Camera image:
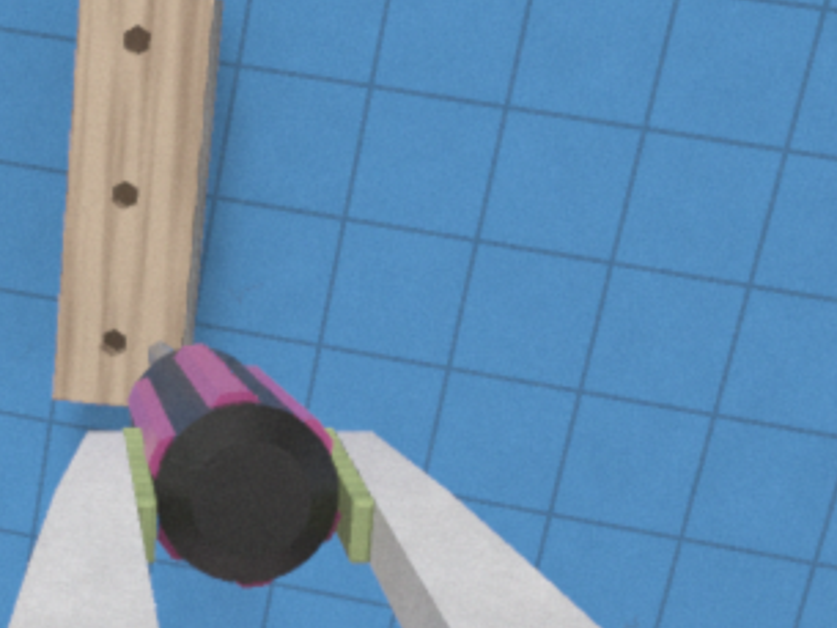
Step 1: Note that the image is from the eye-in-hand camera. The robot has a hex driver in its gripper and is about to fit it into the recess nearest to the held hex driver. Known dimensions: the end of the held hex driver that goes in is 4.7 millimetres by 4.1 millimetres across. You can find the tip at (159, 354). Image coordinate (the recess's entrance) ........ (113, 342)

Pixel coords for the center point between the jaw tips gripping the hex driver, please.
(226, 453)
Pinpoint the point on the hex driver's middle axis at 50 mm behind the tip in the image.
(180, 388)
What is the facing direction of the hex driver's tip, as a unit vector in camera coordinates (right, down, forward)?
[0.02, -0.16, 0.99]
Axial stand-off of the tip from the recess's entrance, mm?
Unclear when looking along the axis: probably 0 to 12 mm. A side view would settle it.
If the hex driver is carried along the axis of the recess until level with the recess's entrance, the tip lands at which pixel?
(162, 347)
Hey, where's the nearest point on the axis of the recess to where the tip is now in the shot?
(109, 349)
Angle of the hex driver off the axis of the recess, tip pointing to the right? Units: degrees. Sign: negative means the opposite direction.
-9
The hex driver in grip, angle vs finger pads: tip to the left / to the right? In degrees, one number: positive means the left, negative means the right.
-1
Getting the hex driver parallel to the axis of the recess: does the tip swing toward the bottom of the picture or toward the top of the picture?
Up
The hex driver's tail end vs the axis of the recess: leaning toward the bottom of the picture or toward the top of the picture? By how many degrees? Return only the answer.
Up, 6 degrees
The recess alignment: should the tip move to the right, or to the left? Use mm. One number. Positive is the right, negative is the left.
-9
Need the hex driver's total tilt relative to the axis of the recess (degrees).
11 degrees
